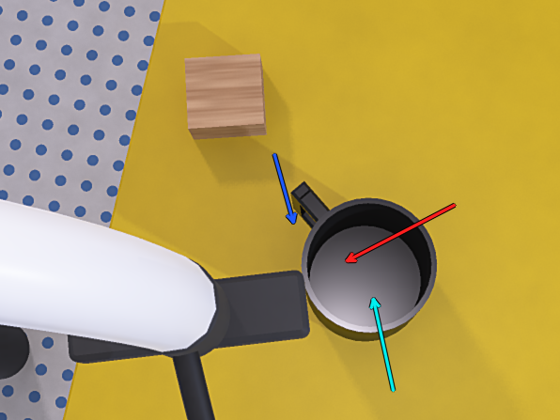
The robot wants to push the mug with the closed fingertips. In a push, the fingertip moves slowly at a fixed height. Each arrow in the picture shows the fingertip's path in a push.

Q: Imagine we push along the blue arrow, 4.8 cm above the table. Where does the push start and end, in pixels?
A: From (274, 154) to (293, 222)

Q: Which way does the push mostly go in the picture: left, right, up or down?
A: down

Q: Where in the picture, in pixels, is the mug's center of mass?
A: (360, 268)

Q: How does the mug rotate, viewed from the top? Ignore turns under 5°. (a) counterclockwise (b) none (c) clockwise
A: a
